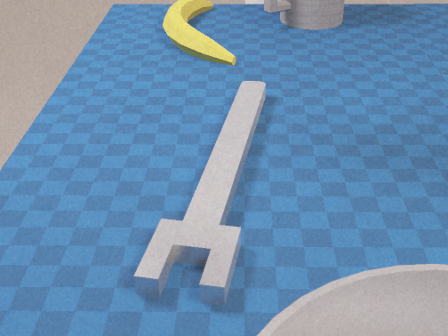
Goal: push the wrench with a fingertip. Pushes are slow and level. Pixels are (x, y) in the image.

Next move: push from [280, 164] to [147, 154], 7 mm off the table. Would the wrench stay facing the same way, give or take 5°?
No
